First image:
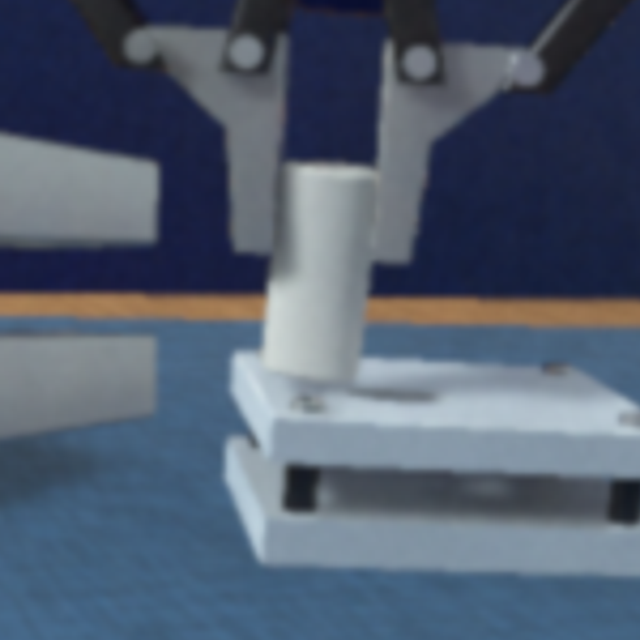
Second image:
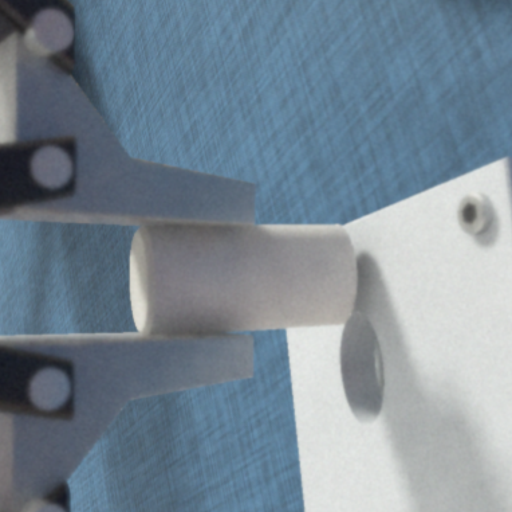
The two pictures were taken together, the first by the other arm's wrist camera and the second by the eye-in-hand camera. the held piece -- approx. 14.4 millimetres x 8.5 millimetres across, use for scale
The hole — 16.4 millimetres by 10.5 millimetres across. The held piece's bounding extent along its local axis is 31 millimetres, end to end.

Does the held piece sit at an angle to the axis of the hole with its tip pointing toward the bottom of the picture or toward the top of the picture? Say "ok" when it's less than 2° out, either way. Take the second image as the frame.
ok

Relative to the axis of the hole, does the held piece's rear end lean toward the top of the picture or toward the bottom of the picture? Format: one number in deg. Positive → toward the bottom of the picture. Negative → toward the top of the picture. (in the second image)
1

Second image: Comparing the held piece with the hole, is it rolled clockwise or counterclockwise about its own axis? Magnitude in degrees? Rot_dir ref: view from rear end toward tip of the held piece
11° clockwise

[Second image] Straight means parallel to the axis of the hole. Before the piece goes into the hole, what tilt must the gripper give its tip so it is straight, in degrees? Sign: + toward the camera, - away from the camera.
-4°

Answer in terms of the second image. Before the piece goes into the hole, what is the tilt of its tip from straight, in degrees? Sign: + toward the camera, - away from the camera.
+4°
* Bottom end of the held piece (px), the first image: (309, 374)
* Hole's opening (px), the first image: (399, 395)
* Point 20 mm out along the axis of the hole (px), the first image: (410, 261)
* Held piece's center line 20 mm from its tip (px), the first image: (323, 241)
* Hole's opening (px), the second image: (361, 368)
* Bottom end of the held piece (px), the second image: (344, 274)
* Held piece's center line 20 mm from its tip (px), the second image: (217, 278)
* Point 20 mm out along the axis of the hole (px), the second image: (240, 376)
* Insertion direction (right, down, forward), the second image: [0.86, -0.01, 0.51]
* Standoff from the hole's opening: 2 mm
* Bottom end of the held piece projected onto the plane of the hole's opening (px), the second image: (356, 274)
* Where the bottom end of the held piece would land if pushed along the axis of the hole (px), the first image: (308, 389)

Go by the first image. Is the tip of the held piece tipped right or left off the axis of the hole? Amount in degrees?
1° left

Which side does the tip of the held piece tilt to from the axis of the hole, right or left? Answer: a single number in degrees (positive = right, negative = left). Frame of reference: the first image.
-1
